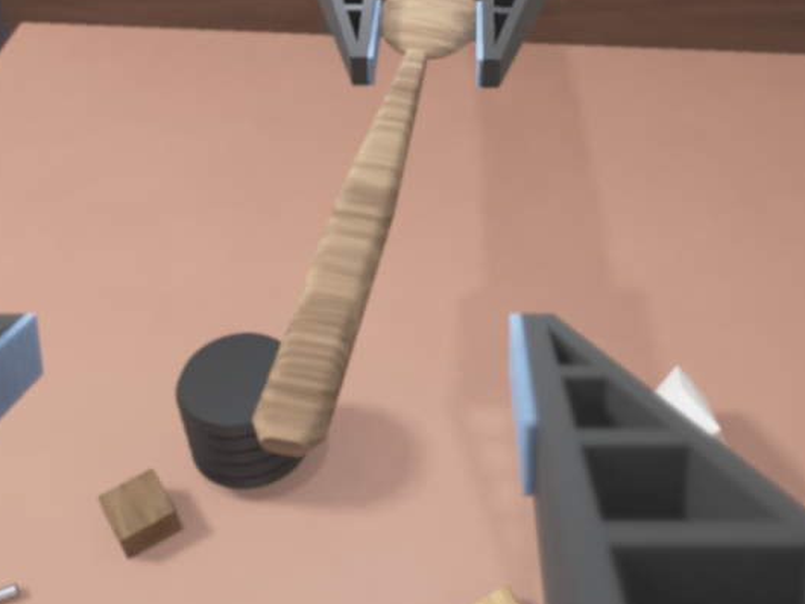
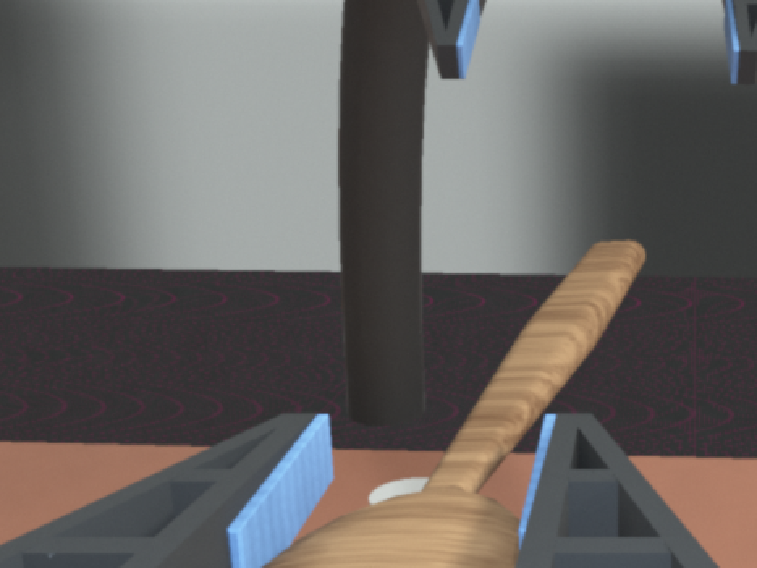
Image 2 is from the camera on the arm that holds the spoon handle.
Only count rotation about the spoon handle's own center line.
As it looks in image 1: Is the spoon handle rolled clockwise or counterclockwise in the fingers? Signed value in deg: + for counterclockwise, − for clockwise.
-5

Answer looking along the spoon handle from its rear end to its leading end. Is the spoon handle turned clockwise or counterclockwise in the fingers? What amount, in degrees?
Counterclockwise, 5 degrees

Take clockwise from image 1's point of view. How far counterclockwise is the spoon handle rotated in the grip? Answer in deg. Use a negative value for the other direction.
-5

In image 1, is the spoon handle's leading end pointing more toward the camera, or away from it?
Toward
